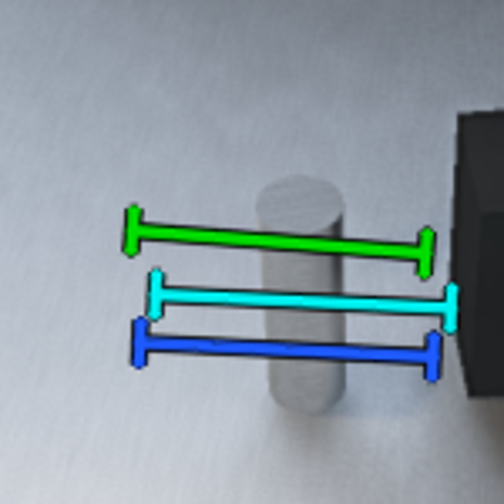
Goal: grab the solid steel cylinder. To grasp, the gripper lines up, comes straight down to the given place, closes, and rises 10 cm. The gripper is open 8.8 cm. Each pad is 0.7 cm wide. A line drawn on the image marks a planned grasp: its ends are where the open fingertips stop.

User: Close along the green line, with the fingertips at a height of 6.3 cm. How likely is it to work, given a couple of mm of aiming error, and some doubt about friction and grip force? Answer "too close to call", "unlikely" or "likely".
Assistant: likely
